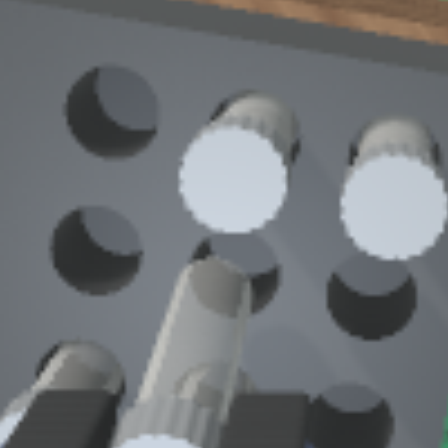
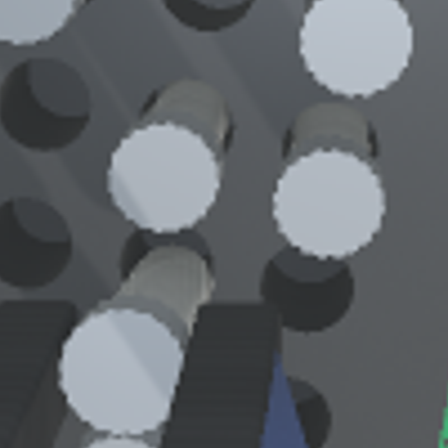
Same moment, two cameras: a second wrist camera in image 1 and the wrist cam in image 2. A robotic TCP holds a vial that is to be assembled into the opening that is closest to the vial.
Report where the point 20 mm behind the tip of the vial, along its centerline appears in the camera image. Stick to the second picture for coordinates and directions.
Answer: (155, 314)
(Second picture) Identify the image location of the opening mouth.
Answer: (166, 265)
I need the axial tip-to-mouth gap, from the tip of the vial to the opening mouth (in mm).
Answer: 8.0
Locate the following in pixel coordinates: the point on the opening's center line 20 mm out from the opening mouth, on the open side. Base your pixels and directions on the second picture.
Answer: (148, 315)
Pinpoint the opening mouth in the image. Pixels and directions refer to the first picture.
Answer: (234, 273)
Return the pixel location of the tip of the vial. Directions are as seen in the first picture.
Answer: (215, 291)
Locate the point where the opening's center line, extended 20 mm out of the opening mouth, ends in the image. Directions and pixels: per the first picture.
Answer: (218, 317)
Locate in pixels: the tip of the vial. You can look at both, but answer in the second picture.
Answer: (173, 283)
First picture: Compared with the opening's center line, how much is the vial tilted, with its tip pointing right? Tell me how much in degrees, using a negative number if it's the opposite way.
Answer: 0
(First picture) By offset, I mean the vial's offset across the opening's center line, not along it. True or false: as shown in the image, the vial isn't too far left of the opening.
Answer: False
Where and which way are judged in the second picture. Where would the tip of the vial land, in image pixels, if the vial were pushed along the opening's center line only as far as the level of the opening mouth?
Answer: (179, 264)
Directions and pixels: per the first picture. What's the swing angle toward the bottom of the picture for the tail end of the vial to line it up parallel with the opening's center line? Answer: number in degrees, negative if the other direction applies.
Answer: -7
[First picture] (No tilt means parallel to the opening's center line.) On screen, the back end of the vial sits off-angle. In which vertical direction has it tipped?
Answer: Down
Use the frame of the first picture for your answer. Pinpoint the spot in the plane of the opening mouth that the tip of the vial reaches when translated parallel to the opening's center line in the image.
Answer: (221, 274)
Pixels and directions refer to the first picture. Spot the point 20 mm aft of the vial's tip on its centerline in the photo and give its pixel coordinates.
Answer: (195, 360)
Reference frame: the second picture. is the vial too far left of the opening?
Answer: no
